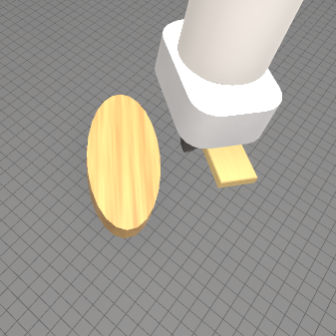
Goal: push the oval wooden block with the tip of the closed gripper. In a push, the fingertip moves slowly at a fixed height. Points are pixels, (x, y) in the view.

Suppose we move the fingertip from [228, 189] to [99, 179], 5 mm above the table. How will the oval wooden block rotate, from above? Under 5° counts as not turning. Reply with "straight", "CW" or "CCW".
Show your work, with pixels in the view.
In the view, it goes mostly left.
The center of mass is at [122, 159].
The push's line passes below the center of mass.
Pushing left, below the center of mass, turns it clockwise.
Answer: CW
